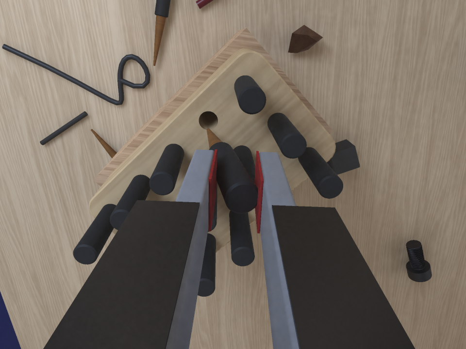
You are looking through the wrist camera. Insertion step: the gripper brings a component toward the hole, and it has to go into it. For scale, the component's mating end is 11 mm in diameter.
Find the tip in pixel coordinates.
[208, 129]

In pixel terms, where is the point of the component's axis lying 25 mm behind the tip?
[213, 140]

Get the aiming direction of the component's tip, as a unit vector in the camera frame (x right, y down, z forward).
[-0.19, -0.37, 0.91]

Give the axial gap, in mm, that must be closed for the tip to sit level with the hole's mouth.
Can't tell exactly from nearly end-on: about 0 to 20 mm. A side view would help.

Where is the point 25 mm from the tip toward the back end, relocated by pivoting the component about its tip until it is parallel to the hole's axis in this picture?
[206, 139]

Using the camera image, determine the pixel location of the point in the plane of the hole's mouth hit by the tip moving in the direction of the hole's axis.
[208, 128]

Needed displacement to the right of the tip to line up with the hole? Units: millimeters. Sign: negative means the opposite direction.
0

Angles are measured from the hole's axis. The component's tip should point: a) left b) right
b

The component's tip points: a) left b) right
a

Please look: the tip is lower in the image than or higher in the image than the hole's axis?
Lower

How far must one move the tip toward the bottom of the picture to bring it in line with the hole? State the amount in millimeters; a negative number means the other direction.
-6
